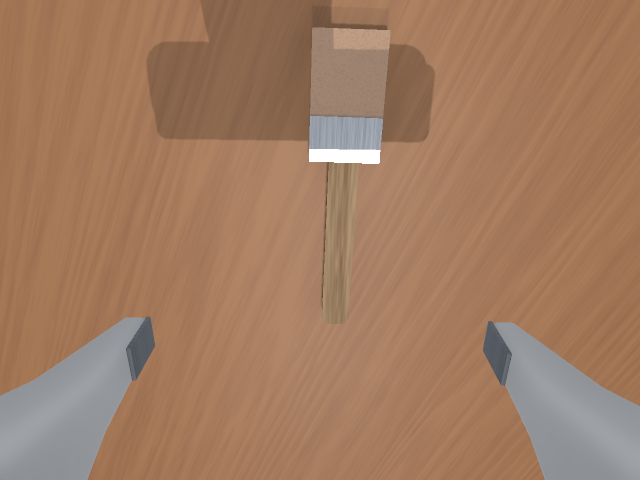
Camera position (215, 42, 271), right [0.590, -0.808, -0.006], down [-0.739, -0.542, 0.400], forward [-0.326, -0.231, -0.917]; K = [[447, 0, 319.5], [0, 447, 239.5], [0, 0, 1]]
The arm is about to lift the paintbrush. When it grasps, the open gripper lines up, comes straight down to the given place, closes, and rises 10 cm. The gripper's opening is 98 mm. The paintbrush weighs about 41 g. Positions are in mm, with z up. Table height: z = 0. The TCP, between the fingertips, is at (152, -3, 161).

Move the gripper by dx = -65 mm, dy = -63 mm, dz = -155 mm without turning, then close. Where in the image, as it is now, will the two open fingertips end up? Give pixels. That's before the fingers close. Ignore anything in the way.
(267, 308) and (409, 309)

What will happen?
It's held firmly, and lifts cleanly.
